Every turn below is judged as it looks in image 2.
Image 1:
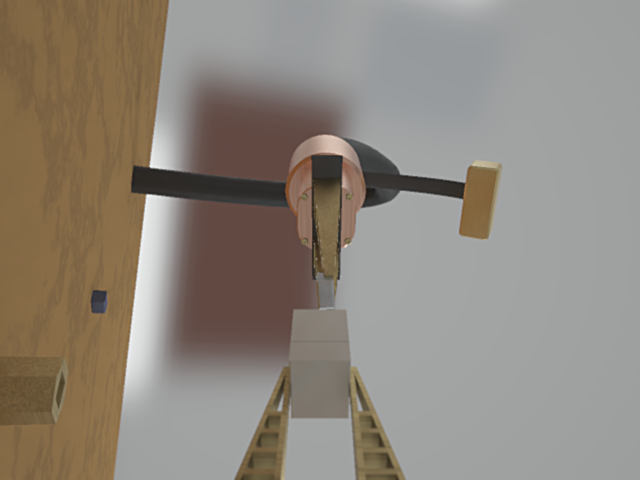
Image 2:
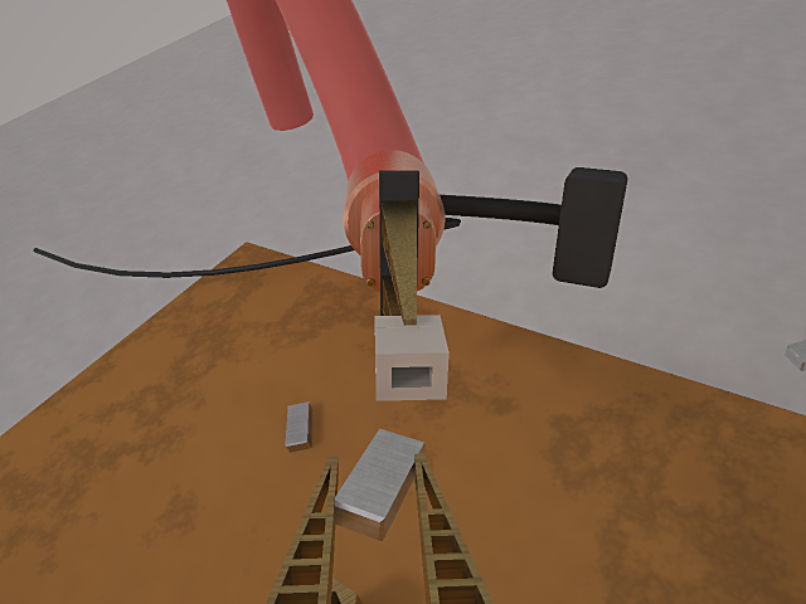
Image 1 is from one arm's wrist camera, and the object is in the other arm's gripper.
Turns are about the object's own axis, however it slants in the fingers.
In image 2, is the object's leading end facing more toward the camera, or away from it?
Away

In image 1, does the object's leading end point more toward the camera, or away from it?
Toward

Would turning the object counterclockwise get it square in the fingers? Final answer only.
Yes

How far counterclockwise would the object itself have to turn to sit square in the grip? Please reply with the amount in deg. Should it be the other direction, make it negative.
4
